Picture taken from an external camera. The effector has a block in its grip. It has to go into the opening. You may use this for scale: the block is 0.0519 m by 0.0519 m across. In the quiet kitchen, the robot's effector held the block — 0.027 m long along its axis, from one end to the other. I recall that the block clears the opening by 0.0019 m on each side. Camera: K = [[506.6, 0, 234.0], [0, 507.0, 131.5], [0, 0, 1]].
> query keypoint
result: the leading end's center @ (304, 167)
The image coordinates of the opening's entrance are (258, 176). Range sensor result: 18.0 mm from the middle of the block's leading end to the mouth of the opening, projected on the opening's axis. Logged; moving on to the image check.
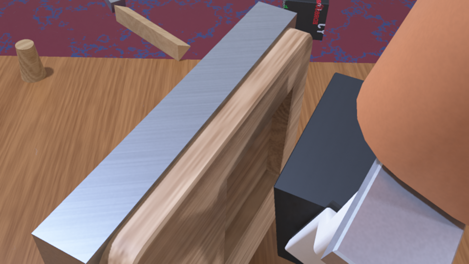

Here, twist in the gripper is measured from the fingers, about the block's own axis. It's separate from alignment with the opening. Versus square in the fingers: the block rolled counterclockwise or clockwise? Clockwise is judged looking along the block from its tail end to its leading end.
Counterclockwise
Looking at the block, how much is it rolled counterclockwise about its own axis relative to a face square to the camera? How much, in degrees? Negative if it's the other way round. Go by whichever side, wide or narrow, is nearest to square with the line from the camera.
-31
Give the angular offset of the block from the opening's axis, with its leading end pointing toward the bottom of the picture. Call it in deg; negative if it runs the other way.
2
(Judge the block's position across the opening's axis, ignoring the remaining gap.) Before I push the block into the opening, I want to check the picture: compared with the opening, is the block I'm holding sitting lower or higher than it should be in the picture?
higher
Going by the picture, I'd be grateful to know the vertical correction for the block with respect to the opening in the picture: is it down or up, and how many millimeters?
Down, 10.4 mm
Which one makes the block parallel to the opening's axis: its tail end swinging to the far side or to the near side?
Far side
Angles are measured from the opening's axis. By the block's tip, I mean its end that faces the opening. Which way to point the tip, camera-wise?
Toward the camera.
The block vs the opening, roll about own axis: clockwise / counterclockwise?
Counterclockwise
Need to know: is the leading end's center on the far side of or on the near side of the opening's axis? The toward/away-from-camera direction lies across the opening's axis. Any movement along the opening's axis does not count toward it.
Near side
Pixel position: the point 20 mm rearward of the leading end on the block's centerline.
(356, 186)
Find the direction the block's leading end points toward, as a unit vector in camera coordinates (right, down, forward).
[-0.88, -0.32, 0.34]
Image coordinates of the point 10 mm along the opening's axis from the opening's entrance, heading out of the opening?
(280, 186)
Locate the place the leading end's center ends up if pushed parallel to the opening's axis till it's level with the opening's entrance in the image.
(261, 149)
